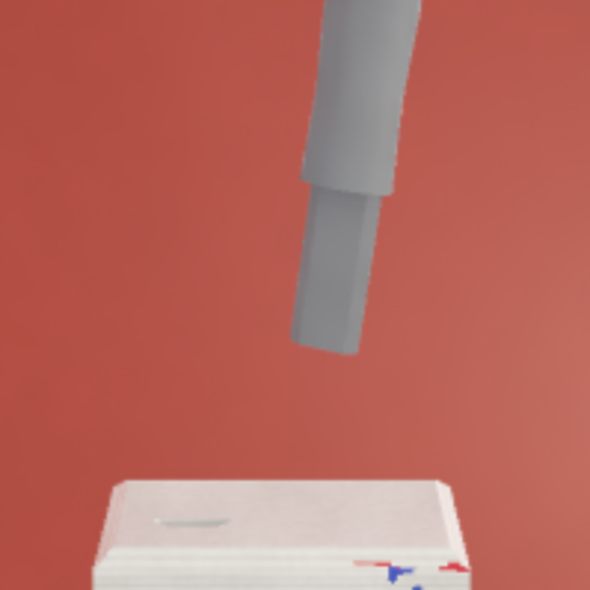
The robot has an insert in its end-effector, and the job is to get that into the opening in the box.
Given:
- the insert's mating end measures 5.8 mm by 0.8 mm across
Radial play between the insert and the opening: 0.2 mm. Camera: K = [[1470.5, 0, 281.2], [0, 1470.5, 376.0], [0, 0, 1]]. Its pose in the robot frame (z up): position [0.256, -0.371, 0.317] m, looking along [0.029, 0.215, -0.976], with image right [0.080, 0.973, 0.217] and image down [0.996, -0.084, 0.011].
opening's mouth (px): x=193, y=522
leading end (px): x=321, y=348
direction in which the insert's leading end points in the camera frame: [-0.13, 0.95, 0.28]
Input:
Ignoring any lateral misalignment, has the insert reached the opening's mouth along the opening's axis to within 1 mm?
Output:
no
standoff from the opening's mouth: 15.9 mm
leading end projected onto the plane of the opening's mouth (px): x=319, y=524
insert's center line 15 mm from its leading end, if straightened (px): x=323, y=165
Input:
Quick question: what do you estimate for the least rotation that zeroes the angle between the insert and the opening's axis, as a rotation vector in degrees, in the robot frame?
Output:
[3, 3, 8]
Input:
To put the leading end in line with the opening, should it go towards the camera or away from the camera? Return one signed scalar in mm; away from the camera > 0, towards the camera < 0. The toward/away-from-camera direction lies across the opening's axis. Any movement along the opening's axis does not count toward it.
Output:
0.7
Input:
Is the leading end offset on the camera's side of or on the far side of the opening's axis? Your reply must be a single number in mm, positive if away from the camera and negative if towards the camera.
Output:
-0.7
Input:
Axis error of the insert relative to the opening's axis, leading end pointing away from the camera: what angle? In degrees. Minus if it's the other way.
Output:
-4.6
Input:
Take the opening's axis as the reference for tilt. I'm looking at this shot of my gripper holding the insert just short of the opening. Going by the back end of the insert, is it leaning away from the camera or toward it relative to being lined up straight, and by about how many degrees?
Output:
Away from the camera, 4.6°
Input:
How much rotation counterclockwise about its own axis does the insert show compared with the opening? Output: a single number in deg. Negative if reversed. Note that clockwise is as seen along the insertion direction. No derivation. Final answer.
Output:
-19.9
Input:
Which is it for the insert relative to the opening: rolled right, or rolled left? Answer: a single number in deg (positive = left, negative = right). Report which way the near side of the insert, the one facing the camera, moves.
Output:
19.9
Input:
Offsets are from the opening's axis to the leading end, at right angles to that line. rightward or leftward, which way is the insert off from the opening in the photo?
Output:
rightward
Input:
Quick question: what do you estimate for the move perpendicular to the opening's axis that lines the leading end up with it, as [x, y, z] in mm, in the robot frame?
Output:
[-1.0, -10.3, -2.7]
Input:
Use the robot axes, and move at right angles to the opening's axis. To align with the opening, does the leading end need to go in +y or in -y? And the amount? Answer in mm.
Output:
10.3 mm -y
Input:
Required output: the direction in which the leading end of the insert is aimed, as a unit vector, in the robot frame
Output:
[0.94, -0.15, -0.30]
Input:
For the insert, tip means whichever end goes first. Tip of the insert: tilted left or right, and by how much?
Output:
Left by 7.7°
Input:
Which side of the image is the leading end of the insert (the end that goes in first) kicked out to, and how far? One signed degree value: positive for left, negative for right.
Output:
7.7°
